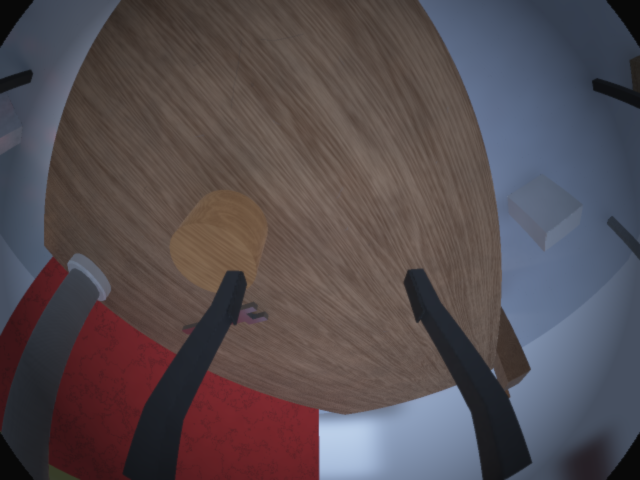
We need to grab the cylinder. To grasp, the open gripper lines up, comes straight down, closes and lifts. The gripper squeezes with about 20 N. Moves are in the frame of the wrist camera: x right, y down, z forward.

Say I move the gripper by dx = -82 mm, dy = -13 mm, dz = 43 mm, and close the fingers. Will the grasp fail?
No.

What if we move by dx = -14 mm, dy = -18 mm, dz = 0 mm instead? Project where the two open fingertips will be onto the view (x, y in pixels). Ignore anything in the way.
(223, 246) and (384, 245)

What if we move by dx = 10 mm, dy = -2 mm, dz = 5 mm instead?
(262, 274) and (416, 271)
